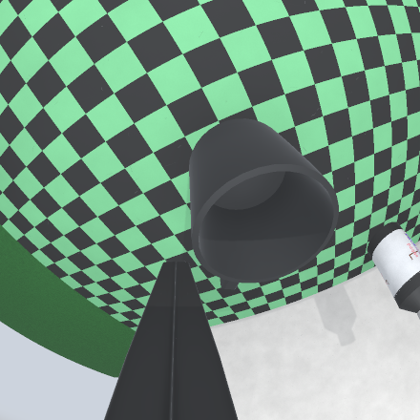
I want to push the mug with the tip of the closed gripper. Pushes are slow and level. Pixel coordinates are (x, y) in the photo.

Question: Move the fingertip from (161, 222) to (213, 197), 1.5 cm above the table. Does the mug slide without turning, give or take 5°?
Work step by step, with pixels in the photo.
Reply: In the photo, it goes mostly right.
The center of mass is at (248, 196). Projected to the push's height, it's at (242, 184).
The push's line passes through the center of mass.
Pushing right, through the center of mass, slides it with almost no turn.
Answer: Yes
